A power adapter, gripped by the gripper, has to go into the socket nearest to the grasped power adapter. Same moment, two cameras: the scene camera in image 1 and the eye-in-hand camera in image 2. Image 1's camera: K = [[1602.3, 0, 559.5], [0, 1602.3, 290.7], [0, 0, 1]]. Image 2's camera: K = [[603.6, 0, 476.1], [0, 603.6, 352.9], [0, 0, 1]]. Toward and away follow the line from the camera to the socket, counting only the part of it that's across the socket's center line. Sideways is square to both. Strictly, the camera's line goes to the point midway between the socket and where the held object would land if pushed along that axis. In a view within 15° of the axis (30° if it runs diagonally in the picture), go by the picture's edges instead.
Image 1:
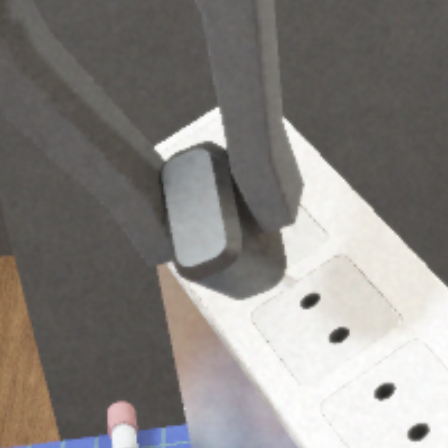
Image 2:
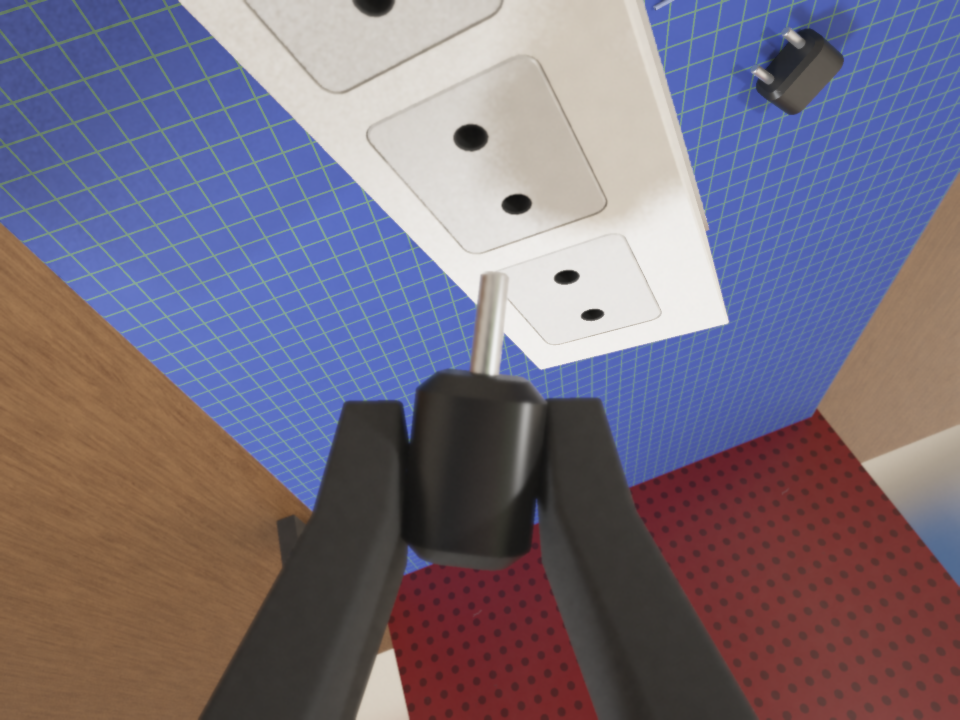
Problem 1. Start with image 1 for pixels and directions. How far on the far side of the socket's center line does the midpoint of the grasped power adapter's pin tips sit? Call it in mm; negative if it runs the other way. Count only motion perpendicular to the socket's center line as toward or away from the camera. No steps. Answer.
1.8

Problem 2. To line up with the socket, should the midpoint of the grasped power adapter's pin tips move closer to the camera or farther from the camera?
closer

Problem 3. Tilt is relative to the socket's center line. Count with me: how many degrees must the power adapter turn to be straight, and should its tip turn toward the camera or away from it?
23.9 degrees, toward the camera.

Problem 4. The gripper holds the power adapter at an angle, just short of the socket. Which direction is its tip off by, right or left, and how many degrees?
Right, 17.5 degrees

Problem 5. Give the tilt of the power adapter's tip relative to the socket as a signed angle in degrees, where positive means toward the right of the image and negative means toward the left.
+17.5°

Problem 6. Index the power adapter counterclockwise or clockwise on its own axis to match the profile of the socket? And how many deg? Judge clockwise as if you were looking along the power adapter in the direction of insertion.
counterclockwise, 28.0 deg

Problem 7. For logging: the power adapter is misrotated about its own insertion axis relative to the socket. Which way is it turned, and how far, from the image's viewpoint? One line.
clockwise 28.0 degrees
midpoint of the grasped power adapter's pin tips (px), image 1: (282, 250)
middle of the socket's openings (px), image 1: (324, 317)
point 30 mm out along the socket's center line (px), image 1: (278, 241)
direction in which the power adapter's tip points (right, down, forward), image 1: [0.35, 0.23, 0.91]
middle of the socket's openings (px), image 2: (495, 173)
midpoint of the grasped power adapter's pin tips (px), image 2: (494, 281)
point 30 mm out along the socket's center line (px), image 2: (501, 310)
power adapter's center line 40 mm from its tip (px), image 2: (467, 525)
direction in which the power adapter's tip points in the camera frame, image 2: [0.11, -0.99, 0.00]
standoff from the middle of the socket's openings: 25.3 mm
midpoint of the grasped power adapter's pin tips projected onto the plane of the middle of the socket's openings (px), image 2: (489, 167)
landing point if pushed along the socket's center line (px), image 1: (320, 314)
